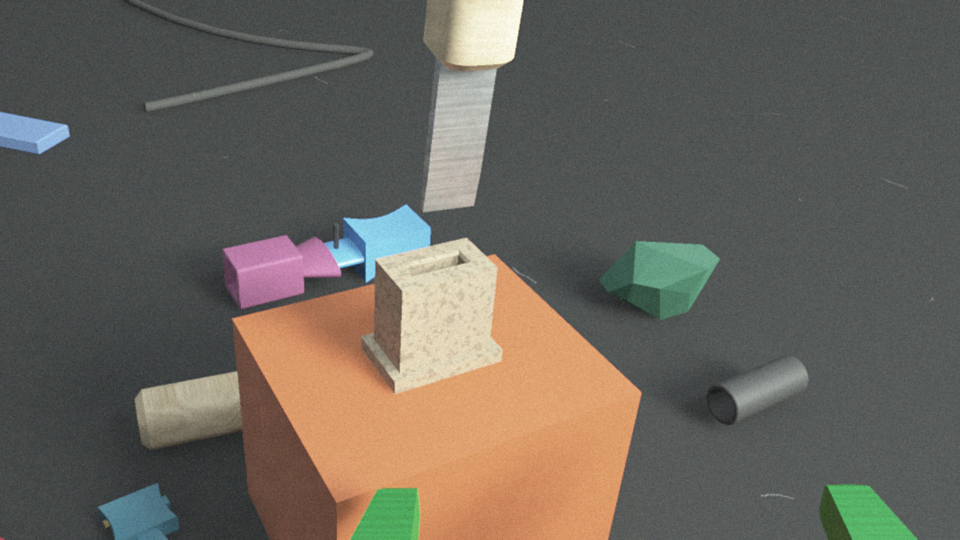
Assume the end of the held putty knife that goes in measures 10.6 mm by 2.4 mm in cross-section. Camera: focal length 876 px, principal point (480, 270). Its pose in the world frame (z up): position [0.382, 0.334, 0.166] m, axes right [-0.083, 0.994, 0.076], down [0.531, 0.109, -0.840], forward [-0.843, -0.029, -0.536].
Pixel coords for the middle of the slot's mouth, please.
(436, 263)
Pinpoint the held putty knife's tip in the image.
(447, 207)
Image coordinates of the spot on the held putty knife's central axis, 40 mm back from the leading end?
(474, 6)
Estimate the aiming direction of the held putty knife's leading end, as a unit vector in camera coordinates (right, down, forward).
[-0.13, 0.78, 0.61]
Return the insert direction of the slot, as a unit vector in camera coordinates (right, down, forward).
[-0.08, 0.84, 0.54]
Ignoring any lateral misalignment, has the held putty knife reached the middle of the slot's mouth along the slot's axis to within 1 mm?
No
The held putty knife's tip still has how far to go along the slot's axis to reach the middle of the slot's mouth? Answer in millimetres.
10.2 mm
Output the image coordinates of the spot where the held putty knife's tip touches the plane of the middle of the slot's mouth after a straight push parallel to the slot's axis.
(444, 252)
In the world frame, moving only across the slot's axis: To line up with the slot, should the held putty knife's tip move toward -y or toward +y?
-y
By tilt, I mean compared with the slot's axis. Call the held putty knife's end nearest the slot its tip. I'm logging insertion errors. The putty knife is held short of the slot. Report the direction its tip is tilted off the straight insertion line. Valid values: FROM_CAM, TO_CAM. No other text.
FROM_CAM
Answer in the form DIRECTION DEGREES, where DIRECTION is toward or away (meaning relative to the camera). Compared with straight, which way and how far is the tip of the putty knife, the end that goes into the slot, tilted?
away 5
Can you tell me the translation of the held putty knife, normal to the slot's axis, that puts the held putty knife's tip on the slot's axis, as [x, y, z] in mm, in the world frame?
[4.3, -1.1, 0.0]
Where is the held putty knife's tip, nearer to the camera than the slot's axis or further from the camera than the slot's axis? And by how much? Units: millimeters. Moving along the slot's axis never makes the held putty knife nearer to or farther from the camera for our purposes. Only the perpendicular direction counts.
Further, 4.2 mm
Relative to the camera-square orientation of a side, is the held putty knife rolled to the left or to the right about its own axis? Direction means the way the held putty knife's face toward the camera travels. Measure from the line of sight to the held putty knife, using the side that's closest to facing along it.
Right
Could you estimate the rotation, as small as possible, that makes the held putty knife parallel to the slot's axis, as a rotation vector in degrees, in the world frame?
[4, -5, 0]
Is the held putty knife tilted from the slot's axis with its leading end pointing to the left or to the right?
Left
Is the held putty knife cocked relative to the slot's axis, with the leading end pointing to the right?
No
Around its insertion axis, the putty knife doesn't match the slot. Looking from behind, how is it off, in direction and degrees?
Clockwise by 6°
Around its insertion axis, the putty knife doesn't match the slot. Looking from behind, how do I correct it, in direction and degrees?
Counter-clockwise by 6°
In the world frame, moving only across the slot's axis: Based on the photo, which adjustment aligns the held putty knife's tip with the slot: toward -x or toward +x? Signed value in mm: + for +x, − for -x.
4.3
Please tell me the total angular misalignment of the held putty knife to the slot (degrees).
6 degrees
